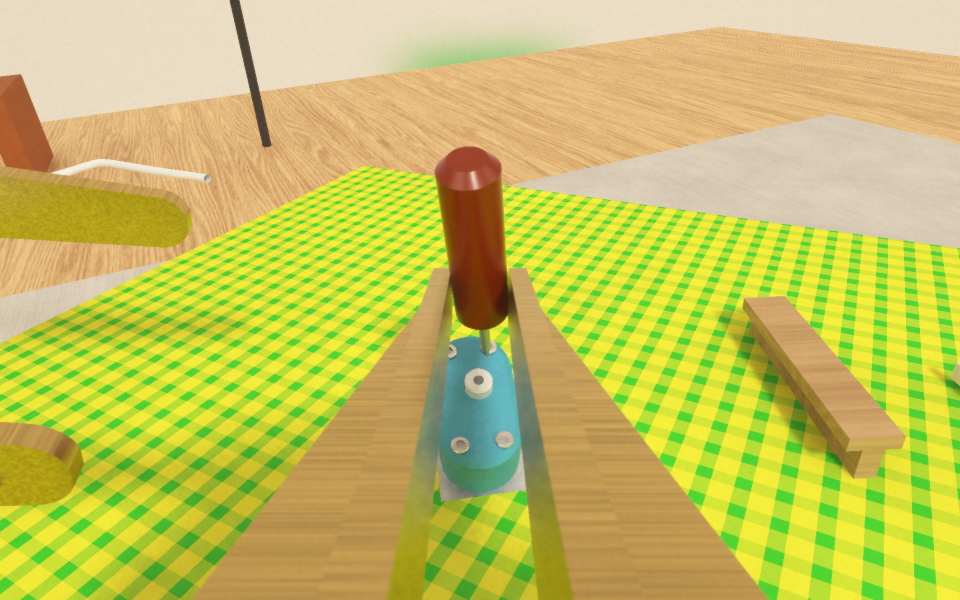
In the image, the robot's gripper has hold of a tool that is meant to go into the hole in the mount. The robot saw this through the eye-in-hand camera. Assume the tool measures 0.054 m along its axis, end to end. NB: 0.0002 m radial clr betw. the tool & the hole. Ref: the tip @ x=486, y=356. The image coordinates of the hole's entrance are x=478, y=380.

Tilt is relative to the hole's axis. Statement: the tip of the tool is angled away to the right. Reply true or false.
true
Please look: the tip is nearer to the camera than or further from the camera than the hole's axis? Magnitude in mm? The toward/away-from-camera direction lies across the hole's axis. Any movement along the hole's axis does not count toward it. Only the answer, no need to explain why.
nearer, 1.4 mm
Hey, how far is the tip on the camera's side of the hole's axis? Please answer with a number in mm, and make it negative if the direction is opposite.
1.4
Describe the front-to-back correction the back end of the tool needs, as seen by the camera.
Leaning toward the camera
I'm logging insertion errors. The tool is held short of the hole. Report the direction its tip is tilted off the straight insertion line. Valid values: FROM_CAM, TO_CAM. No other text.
TO_CAM
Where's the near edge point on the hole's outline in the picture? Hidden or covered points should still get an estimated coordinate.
x=478, y=384
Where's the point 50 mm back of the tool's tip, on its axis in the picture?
x=468, y=176
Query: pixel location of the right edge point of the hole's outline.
x=483, y=380
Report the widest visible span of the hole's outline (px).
11 px
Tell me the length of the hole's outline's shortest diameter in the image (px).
9 px
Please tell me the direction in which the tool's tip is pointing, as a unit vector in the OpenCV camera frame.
[0.07, 0.66, 0.74]
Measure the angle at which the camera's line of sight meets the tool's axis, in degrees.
36°
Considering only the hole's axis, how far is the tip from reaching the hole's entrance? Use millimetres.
13.3 mm
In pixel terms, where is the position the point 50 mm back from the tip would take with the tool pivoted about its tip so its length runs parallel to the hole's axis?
x=489, y=193
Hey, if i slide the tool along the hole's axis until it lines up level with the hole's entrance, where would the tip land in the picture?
x=486, y=385
